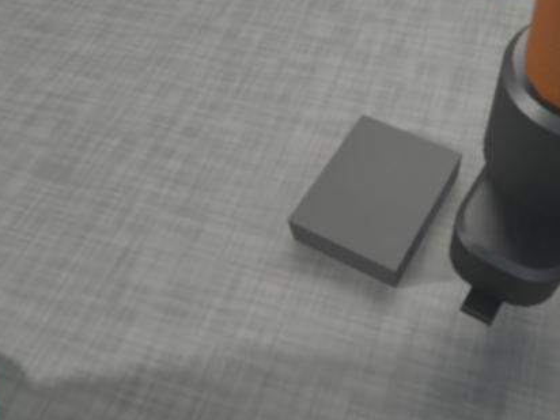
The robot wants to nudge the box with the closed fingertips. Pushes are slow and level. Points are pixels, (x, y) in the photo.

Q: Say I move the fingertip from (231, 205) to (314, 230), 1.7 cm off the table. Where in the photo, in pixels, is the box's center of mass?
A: (378, 196)

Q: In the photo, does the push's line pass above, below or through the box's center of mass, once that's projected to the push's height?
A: Below it

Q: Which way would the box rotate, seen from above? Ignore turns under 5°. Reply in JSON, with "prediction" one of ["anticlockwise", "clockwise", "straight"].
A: {"prediction": "anticlockwise"}
